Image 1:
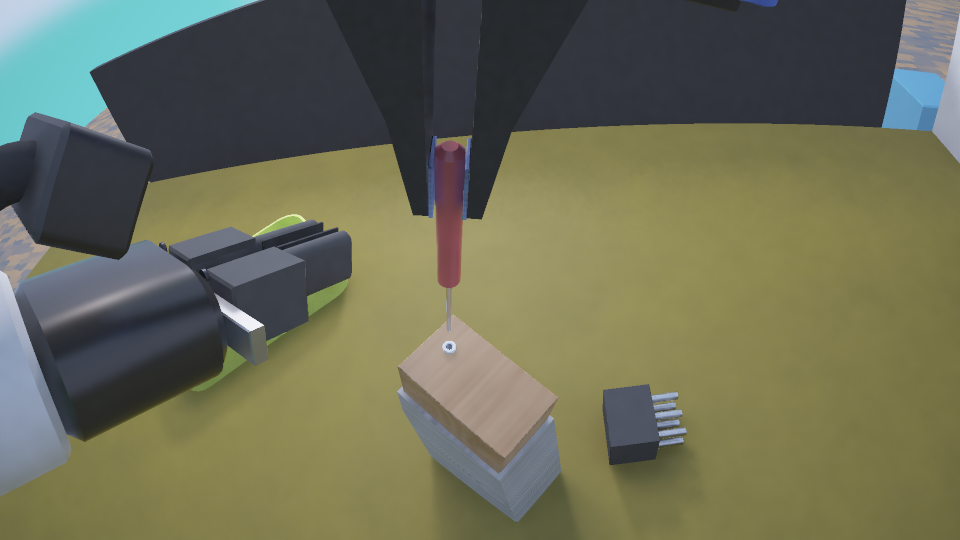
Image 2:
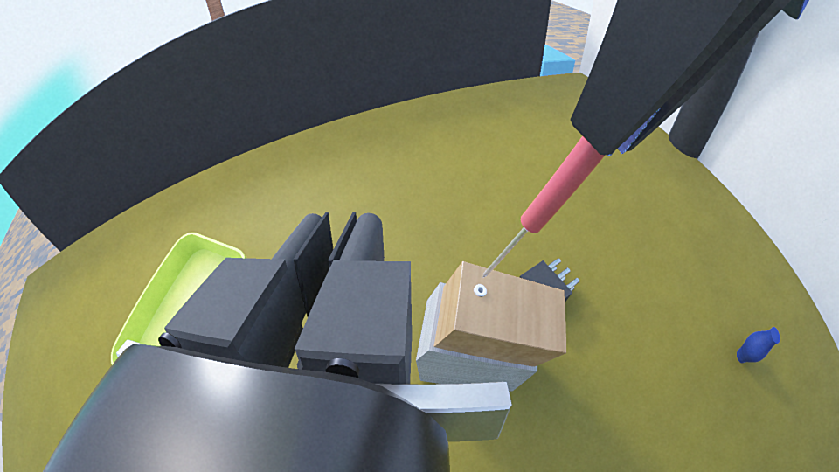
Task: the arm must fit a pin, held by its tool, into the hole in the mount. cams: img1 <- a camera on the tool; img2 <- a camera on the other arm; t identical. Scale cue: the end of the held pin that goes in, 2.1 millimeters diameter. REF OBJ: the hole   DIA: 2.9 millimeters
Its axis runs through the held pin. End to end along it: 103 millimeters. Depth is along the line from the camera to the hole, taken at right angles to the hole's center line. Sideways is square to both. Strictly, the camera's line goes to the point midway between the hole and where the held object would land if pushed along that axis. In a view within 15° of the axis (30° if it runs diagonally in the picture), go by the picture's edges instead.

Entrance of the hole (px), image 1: (449, 346)
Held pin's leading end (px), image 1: (448, 332)
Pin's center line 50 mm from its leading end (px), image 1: (448, 263)
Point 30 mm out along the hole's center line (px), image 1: (448, 312)
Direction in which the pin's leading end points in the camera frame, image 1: [-0.05, 0.57, 0.82]
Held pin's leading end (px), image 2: (482, 277)
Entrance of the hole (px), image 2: (481, 289)
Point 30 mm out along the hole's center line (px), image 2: (512, 257)
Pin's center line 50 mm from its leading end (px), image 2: (544, 207)
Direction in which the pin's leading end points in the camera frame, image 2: [-0.26, 0.55, 0.79]
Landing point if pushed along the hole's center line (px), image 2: (476, 284)
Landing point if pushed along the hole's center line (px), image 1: (449, 339)
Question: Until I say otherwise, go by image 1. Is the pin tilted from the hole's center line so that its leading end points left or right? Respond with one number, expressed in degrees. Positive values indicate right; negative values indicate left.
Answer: -1
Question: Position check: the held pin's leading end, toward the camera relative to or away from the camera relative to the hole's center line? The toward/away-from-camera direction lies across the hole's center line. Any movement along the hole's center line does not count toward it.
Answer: Away
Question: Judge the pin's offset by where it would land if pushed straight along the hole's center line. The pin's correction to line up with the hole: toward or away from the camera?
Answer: Toward
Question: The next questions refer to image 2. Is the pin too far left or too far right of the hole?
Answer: left
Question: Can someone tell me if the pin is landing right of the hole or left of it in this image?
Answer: It's landing left of it.
